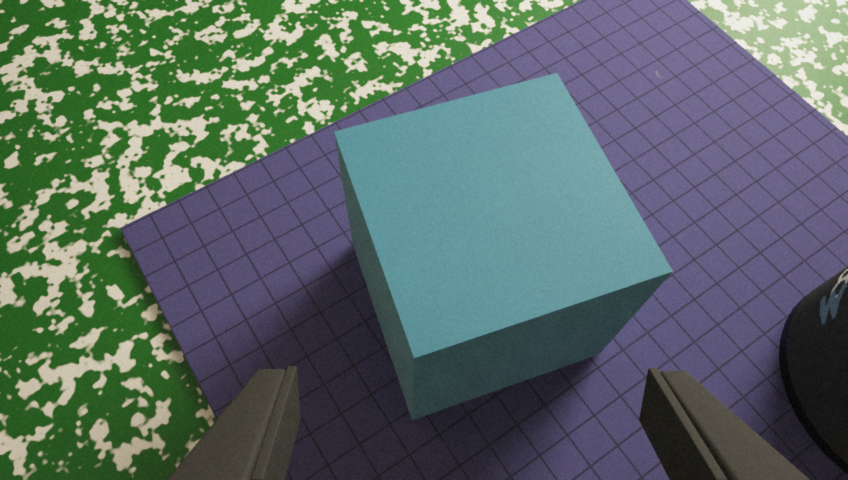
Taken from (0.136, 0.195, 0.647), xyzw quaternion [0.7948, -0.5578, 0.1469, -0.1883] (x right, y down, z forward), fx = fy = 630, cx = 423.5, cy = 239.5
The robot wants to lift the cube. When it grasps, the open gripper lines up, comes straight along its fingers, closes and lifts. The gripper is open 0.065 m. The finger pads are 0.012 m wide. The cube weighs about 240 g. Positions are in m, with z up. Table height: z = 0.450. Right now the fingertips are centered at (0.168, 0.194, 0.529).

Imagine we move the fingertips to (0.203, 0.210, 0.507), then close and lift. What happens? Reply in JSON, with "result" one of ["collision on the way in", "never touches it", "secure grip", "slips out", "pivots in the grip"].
{"result": "collision on the way in"}

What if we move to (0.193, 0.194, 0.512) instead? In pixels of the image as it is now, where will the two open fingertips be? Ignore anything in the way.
(357, 306) and (638, 308)

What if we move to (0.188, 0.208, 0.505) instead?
(296, 314) and (568, 316)

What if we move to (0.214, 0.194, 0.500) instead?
(391, 252) and (638, 255)

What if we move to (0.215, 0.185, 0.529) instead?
(428, 201) and (721, 204)
